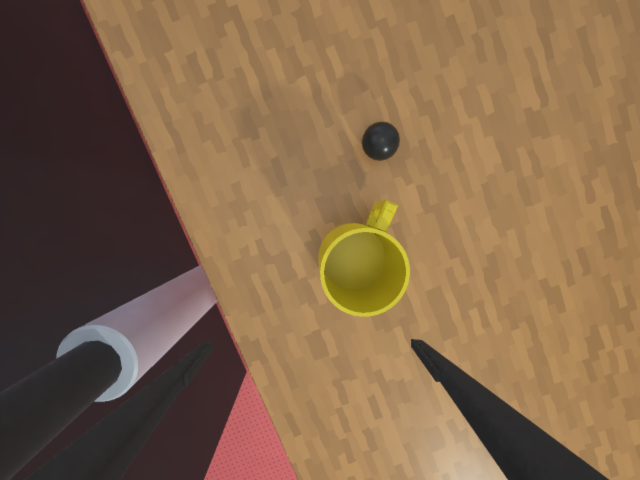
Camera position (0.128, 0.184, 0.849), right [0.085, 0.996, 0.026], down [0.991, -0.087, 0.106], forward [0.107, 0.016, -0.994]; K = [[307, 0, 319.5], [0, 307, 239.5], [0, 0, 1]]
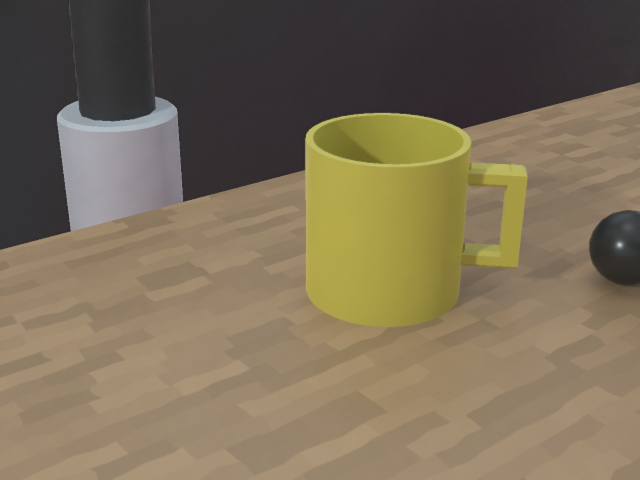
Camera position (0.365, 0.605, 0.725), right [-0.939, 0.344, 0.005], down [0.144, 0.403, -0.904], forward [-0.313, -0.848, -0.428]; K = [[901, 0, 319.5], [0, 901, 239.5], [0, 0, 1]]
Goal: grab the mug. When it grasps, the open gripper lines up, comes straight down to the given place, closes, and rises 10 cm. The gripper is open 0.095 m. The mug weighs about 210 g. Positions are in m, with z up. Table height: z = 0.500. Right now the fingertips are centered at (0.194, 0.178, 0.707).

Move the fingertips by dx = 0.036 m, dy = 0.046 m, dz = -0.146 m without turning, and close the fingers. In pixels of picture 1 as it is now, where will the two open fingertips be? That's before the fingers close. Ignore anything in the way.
(313, 308) and (411, 307)

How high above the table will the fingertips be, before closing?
0.061 m

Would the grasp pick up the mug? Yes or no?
No
